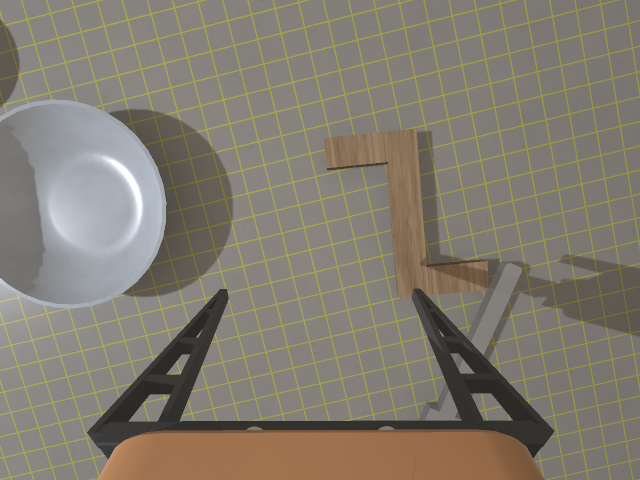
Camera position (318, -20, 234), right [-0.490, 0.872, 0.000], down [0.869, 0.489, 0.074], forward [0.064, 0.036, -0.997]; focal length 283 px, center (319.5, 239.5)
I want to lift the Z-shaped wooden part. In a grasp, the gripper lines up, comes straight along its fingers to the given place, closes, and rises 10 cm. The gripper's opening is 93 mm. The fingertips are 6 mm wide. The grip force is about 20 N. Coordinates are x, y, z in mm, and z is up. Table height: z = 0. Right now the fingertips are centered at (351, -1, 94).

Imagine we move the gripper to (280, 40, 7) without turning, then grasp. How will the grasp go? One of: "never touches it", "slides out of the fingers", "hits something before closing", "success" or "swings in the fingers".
success
